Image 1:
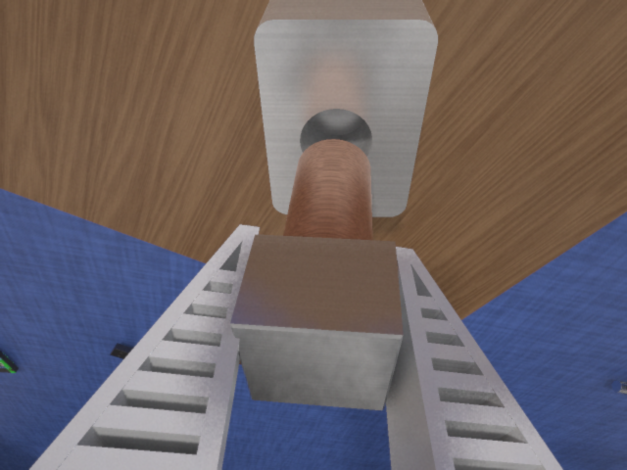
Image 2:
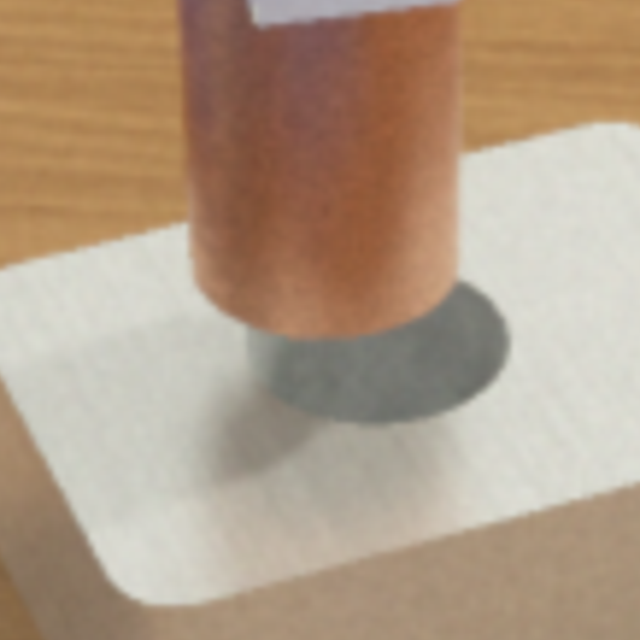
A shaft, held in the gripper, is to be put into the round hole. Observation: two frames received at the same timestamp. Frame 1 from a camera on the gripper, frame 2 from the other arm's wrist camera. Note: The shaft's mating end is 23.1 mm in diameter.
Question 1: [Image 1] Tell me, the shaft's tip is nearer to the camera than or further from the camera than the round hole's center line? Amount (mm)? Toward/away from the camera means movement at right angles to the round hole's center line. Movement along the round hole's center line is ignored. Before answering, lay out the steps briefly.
Image 1: tip at (333, 171), round hole at (335, 142)
Image 2: tip at (325, 260), round hole at (377, 340)
Let g be the gap along the axis, d the offset away from image 1's camera, and s the offset to the right in image 1
s ≈ -0.4 mm
In image 1 it looks 9.0 mm out along the axis: 0.53 g + 0.85 d = 9.0
In image 2 it looks 6.9 mm out along the axis: 0.79 g - 0.22 d - 0.57 s = 6.9
Solving: g = 9.7 mm, d = 4.5 mm
Answer: 4.5 mm further

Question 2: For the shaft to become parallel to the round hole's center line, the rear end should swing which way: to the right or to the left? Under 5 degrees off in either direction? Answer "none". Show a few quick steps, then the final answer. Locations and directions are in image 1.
Tip at (333, 171)
50 mm back along its center line: (322, 301)
If it were straight, that would be at (329, 303)
The difference has a component of 7.3 px to the left
At about 4.46 px/mm, that's 7.3 / 4.46 = 1.6 mm
Its rear end leans asin(1.6 / 50) = 2° that way, so its tip points to the right
Answer: none
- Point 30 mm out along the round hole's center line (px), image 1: (334, 202)
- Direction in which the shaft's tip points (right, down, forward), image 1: [0.09, -0.69, 0.72]
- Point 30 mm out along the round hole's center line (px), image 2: (373, 50)
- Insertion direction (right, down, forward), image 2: [0.00, 0.74, 0.67]
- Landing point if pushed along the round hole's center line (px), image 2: (327, 350)
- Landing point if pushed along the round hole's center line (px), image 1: (334, 154)
